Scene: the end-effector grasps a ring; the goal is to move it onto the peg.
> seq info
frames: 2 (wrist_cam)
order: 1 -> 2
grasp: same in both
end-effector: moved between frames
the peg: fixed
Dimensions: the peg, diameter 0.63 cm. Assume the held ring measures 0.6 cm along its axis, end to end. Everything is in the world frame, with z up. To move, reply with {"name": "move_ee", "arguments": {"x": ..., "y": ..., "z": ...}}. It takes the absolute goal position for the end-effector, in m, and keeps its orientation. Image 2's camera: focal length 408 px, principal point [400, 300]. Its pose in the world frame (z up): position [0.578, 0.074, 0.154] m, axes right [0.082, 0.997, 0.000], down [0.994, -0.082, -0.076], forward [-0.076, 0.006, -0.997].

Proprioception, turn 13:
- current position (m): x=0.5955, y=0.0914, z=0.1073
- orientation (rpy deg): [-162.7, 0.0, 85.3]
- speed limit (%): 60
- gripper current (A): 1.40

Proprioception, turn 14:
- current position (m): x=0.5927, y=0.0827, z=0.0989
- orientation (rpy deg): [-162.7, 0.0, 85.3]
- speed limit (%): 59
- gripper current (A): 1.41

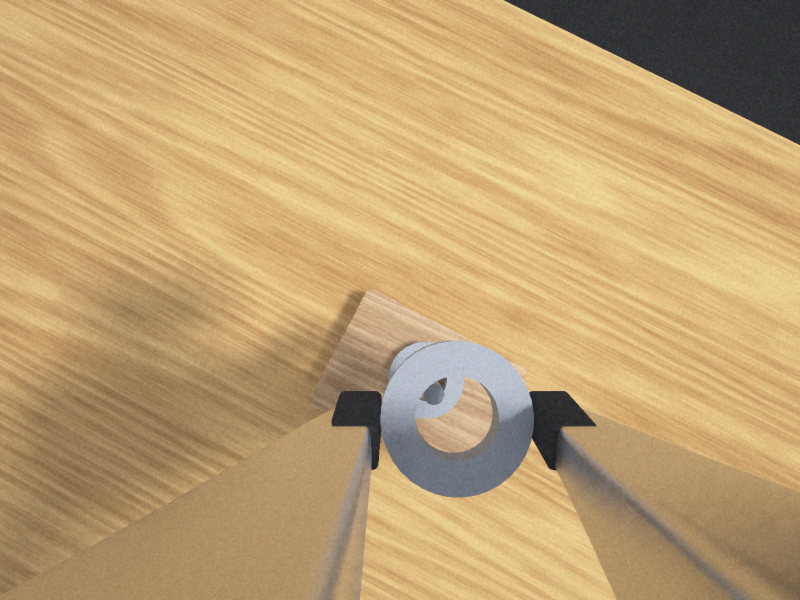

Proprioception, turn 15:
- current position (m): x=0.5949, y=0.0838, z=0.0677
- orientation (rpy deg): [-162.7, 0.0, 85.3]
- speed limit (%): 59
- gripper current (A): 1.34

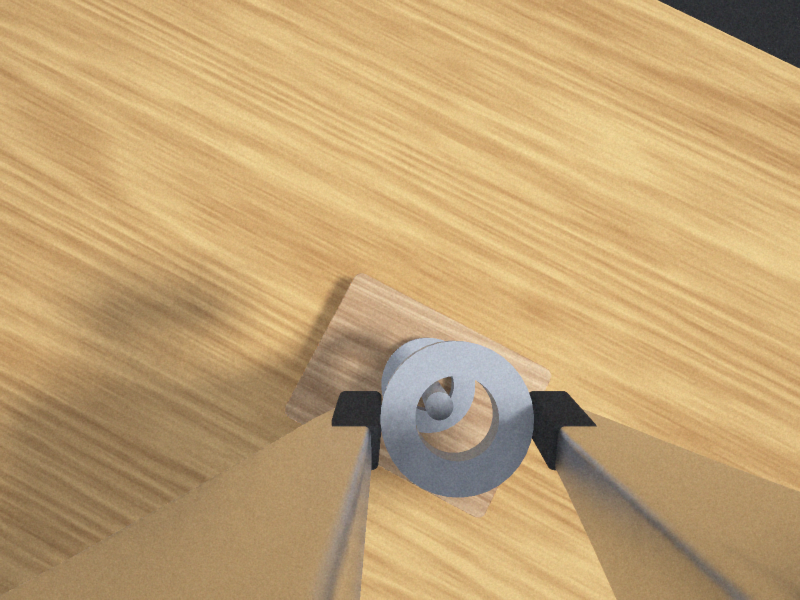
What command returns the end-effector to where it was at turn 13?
{"name": "move_ee", "arguments": {"x": 0.5955, "y": 0.0914, "z": 0.1073}}

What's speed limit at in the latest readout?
59%
